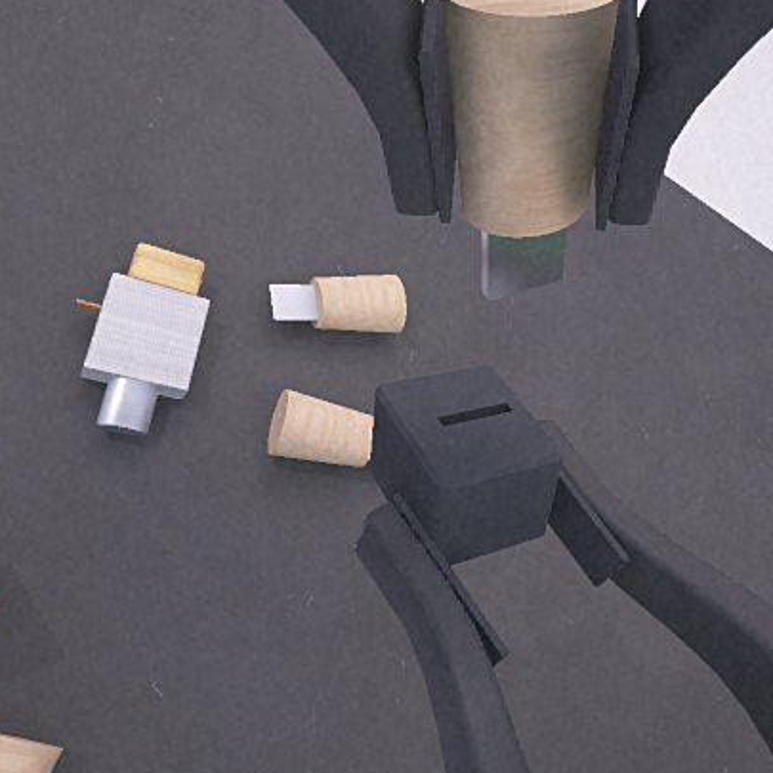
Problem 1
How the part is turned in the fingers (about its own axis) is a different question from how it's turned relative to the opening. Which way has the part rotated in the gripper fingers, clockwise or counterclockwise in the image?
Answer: Counterclockwise
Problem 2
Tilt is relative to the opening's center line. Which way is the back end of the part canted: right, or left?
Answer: It's canted left.
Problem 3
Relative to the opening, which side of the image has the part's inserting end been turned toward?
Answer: Right
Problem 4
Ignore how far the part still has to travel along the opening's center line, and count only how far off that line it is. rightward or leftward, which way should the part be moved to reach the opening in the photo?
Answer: leftward
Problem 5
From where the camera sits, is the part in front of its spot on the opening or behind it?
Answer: behind
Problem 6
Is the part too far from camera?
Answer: Yes
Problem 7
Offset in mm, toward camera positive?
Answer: -0.9 mm
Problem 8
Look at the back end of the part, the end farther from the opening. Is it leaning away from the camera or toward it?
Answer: Toward it
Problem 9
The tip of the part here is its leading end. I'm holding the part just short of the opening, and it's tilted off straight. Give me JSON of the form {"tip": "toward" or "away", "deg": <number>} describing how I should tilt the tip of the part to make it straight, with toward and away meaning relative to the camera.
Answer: {"tip": "toward", "deg": 13}
